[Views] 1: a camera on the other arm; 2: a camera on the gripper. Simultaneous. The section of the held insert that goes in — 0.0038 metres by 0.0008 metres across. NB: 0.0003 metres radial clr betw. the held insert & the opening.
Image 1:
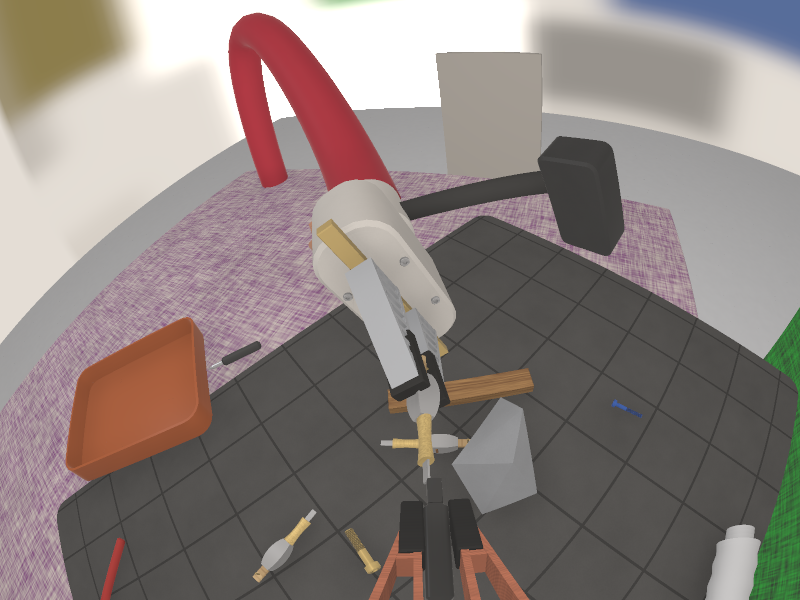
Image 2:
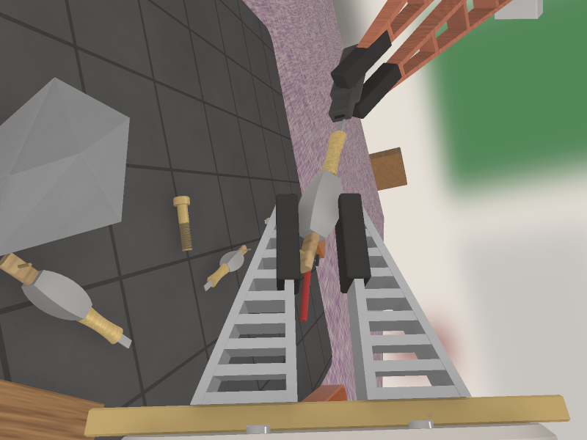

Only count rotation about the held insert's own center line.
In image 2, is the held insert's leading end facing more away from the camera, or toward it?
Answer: Away
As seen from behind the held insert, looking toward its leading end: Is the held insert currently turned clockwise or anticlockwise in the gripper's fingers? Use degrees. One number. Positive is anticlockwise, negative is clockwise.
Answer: -32
